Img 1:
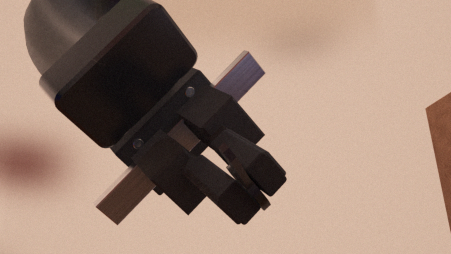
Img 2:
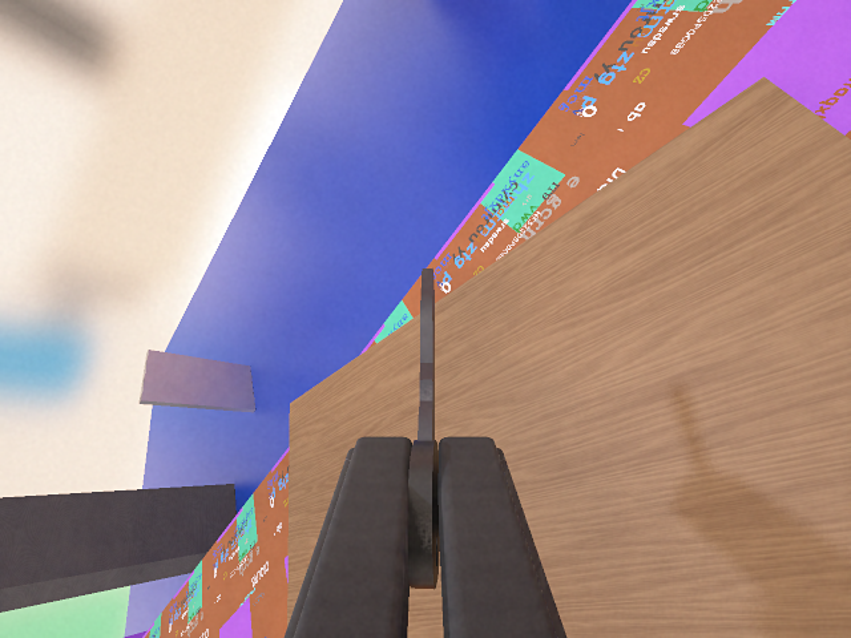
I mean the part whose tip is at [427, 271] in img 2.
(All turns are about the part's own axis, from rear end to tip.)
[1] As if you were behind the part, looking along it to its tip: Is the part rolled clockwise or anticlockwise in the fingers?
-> Anticlockwise
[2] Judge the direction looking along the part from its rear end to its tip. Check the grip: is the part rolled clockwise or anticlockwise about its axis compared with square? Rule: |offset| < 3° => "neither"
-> Anticlockwise
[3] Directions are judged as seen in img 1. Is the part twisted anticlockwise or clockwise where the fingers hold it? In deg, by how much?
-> 5° clockwise
